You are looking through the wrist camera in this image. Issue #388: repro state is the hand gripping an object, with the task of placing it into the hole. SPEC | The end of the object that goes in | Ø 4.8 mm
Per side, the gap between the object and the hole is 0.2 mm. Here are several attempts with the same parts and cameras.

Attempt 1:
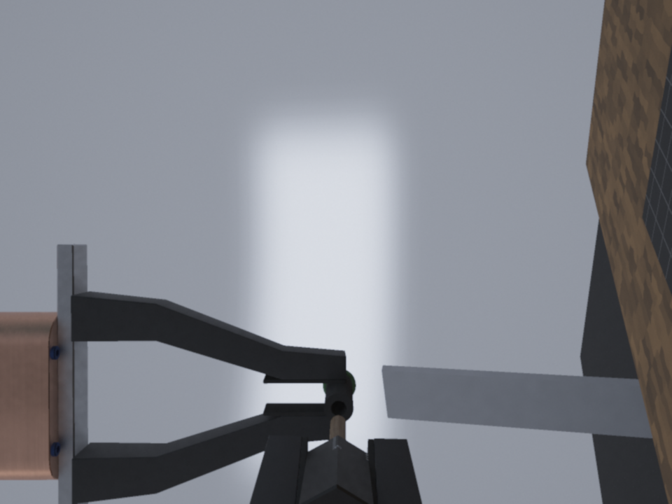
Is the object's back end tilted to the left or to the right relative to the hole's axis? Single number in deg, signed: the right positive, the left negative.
0

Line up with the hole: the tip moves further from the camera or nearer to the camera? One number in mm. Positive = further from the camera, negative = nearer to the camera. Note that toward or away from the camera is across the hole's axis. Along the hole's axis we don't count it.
0
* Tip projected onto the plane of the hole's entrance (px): [338, 408]
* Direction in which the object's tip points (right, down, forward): [0.01, -0.02, 1.00]

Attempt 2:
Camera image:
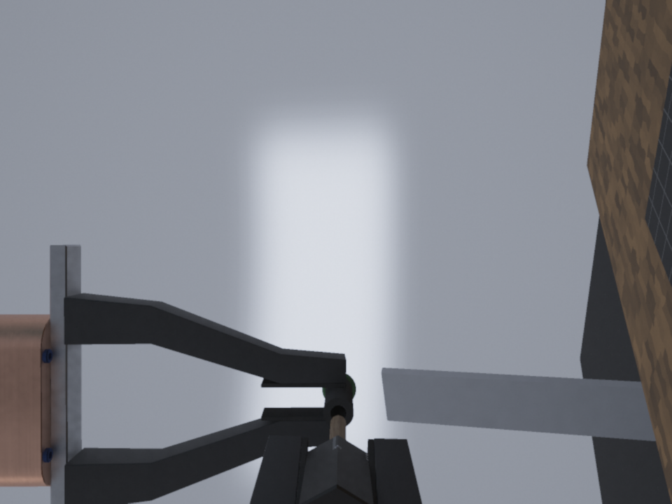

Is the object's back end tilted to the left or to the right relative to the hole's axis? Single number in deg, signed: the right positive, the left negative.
0

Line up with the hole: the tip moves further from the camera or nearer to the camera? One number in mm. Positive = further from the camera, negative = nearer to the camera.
0
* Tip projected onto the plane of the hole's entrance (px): [338, 413]
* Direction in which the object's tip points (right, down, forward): [0.01, -0.02, 1.00]

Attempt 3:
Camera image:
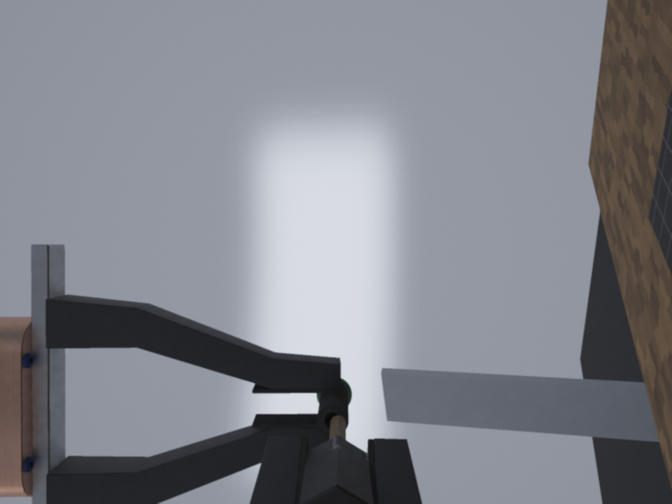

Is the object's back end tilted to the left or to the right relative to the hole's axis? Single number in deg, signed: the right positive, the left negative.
0

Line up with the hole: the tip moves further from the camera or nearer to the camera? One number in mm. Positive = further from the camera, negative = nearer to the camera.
0
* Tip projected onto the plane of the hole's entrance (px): [338, 421]
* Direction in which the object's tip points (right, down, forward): [0.01, -0.02, 1.00]

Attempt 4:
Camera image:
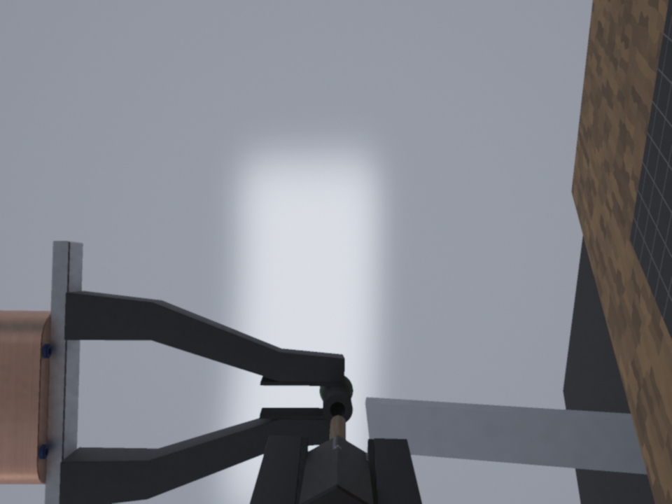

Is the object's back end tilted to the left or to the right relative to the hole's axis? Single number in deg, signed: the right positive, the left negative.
-1

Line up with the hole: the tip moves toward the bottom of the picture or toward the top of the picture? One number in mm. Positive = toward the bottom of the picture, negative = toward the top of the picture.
-1
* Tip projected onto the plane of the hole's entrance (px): [337, 413]
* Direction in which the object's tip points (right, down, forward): [0.01, -0.02, 1.00]

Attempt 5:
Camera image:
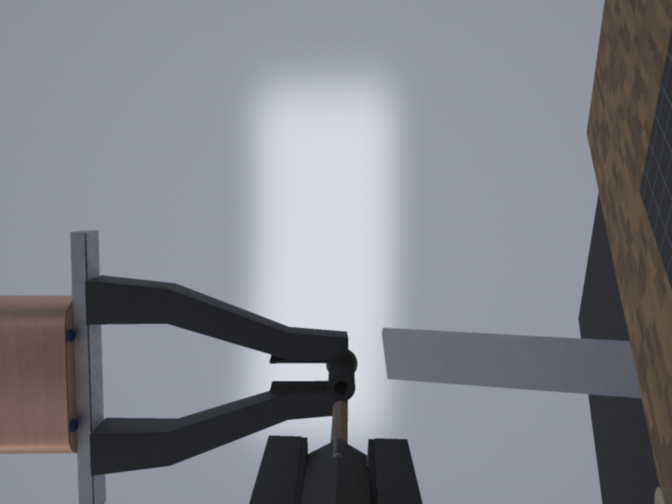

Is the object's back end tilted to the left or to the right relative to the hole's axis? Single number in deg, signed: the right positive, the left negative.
-1

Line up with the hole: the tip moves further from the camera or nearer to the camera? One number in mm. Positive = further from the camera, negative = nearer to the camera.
2
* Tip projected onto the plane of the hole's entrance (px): [340, 381]
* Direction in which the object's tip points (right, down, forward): [0.03, -0.15, 0.99]

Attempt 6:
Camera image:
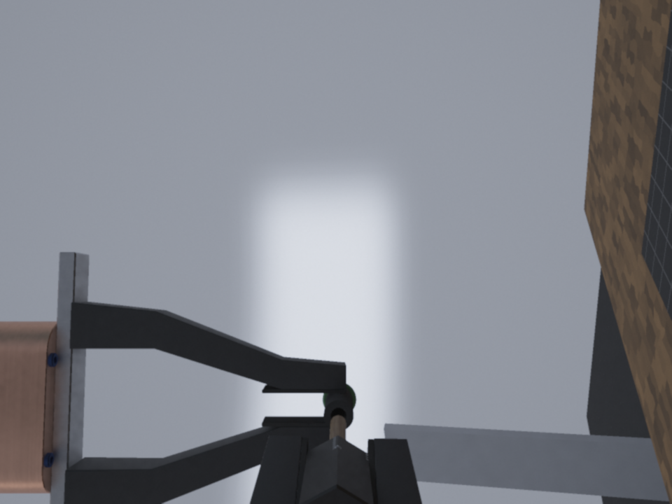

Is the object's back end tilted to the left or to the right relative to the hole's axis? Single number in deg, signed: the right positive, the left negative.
0

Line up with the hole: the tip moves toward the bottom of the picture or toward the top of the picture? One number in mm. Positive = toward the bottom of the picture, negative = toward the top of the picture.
0
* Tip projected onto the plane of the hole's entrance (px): [338, 415]
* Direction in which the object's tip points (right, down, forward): [0.01, -0.02, 1.00]

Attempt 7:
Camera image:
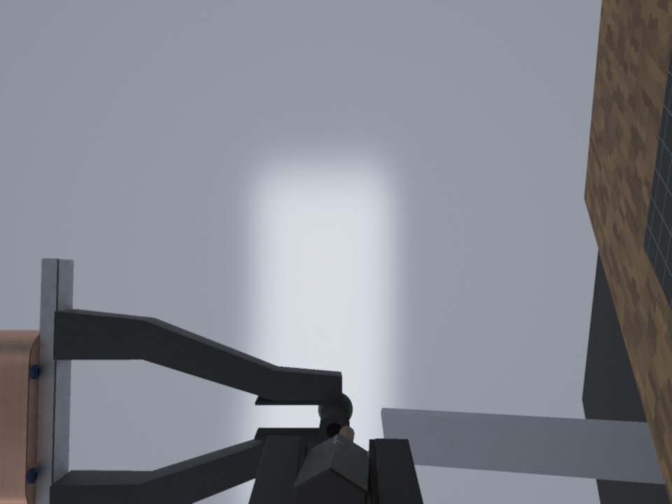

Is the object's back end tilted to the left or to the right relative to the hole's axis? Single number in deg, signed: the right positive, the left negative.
-3

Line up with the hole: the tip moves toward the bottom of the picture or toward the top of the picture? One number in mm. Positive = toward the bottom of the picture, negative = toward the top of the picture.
0
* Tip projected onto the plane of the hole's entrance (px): [346, 429]
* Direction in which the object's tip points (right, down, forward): [0.07, 0.07, 0.99]

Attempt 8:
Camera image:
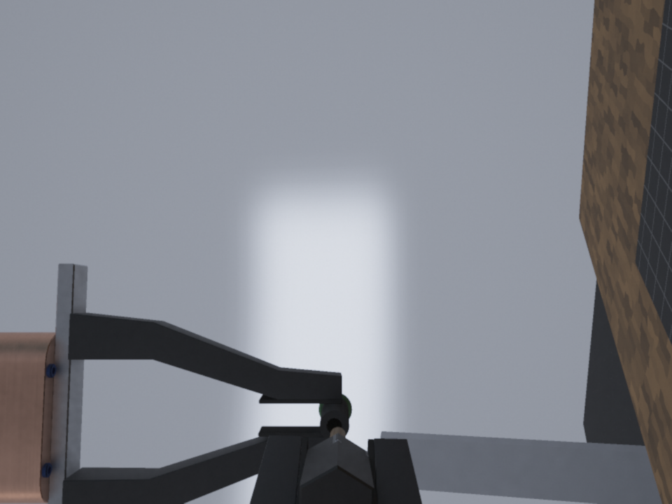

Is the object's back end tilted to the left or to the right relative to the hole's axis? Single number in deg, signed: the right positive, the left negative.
0

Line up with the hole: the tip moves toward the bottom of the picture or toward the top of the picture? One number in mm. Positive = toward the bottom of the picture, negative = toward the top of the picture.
0
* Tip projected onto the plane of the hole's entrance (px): [338, 425]
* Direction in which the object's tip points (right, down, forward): [0.01, 0.09, 1.00]
